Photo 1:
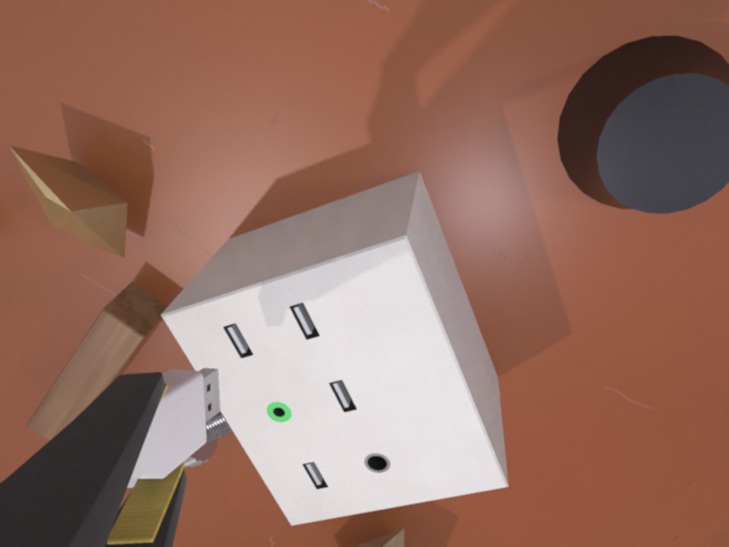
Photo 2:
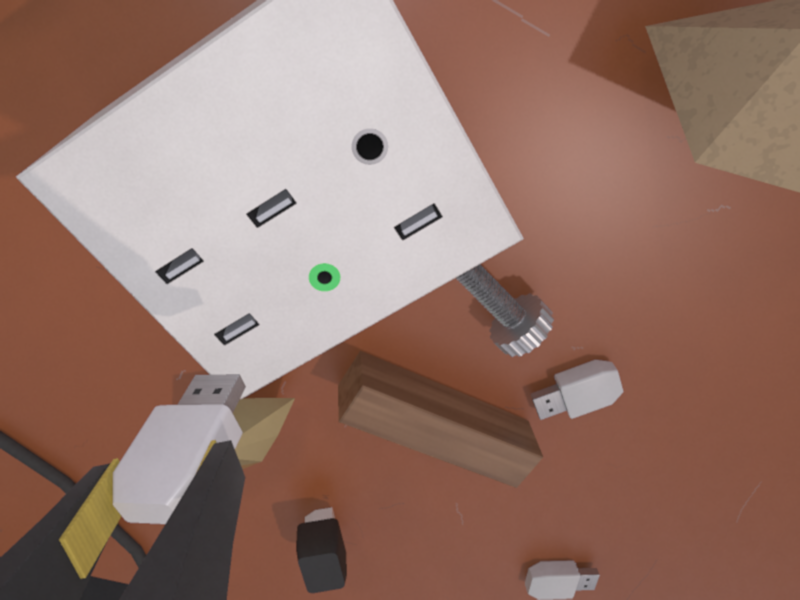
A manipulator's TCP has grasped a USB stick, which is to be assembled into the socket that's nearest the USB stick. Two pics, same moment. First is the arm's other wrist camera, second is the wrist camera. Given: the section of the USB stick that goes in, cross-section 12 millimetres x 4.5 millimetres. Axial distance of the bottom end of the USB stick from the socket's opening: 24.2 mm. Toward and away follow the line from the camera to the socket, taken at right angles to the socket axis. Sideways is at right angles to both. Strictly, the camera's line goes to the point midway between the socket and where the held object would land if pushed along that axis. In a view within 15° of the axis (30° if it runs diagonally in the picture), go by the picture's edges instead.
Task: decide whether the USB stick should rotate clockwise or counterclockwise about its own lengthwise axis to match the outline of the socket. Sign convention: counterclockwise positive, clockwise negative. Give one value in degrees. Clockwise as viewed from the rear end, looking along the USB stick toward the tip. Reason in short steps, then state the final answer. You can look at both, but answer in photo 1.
Across its tip, its midline runs from (211, 367) to (213, 410)
Matched to the socket, that would run from (204, 368) to (219, 410)
So it's rolled about 19° clockwise
=> 19

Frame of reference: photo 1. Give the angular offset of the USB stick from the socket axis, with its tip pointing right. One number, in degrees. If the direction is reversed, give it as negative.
14

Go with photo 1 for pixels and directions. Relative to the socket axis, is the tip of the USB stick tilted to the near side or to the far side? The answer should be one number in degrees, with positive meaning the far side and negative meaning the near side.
12

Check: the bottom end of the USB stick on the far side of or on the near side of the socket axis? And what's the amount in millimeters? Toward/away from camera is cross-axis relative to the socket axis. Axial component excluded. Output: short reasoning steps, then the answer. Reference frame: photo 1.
Photo 1: tip at (212, 389), socket at (238, 341)
Photo 2: tip at (220, 380), socket at (236, 329)
Let g be the gap along the axis, d the offset away from photo 1's camera, and s the offset to the right in photo 1
s ≈ 0.8 mm
In photo 1 it looks 14.5 mm out along the axis: 0.63 g + 0.78 d = 14.5
In photo 2 it looks -0.9 mm across the axis (right is positive): 1.0 d + 0.09 s = -0.9
Solving: g = 24.2 mm, d = -1.0 mm
=> near side, 1.0 mm

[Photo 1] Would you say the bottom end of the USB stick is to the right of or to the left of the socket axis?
right

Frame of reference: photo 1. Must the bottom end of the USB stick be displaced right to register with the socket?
no

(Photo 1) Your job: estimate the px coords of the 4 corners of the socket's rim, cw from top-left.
(222, 326), (235, 322), (254, 355), (240, 358)

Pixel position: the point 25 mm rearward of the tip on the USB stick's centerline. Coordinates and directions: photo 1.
(157, 427)

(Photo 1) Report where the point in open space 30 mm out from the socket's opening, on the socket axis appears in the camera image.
(199, 404)

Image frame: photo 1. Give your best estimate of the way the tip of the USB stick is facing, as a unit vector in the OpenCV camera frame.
[0.25, -0.15, 0.96]

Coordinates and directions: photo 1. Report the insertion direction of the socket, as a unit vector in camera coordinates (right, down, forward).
[0.14, -0.45, 0.88]

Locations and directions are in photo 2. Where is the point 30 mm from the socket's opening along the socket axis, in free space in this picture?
(220, 399)

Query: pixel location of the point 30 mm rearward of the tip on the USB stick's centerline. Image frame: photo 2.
(161, 486)

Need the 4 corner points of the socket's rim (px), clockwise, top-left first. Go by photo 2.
(213, 334), (249, 312), (260, 324), (224, 346)

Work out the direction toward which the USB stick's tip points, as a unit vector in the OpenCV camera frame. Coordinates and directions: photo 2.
[0.18, -0.62, 0.76]

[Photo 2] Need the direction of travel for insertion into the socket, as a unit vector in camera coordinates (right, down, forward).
[-0.10, -0.50, 0.86]

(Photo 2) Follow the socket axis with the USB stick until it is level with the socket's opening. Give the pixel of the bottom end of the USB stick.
(233, 326)

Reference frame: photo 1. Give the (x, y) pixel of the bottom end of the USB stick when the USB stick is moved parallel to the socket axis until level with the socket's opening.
(241, 340)

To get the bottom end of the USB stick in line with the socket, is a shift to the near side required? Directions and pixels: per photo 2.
no

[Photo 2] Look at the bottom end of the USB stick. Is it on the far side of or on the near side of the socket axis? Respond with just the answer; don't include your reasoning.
near side
